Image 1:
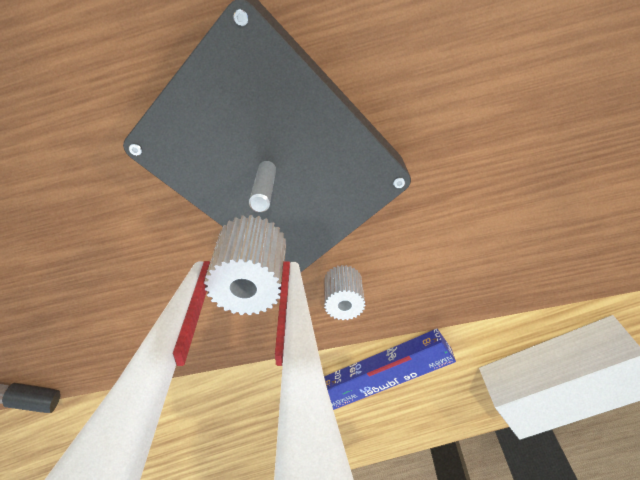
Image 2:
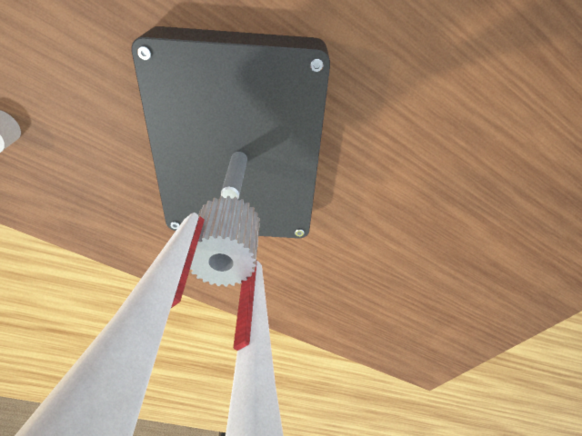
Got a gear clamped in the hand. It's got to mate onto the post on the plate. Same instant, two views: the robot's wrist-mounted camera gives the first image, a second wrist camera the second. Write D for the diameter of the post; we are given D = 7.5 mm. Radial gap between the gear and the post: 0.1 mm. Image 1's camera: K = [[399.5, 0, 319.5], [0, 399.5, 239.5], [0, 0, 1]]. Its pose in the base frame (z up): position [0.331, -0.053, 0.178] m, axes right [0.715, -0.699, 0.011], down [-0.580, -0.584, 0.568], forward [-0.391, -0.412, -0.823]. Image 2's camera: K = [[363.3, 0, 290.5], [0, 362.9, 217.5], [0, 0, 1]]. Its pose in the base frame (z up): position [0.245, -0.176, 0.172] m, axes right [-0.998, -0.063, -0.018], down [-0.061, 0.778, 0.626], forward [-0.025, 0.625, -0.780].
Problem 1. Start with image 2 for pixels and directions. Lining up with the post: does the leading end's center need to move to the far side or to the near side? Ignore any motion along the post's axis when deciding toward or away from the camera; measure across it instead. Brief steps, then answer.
Image 2: leading end at (229, 220), post at (229, 195)
Image 1: leading end at (252, 242), post at (259, 204)
Let g be the gap along the axis, d the offset away from image 2's camera, and s the offset to the right in image 2
s ≈ 2.2 mm
In image 2 it looks 8.9 mm out along the axis: 0.6 g + 0.8 d - 0.01 s = 8.9
In image 1 it looks 12.8 mm out along the axis: 0.51 g - 0.59 d + 0.63 s = 12.8
Solving: g = 18.9 mm, d = -3.0 mm
Final answer: far side
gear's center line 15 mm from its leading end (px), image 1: (246, 273)
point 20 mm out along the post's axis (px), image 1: (252, 234)
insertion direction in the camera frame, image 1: [-0.01, -0.57, 0.82]
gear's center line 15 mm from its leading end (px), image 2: (223, 248)
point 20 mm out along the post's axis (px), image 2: (221, 227)
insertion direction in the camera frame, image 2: [0.02, -0.63, 0.78]
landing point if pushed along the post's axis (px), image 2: (236, 190)
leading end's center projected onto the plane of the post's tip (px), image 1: (259, 213)
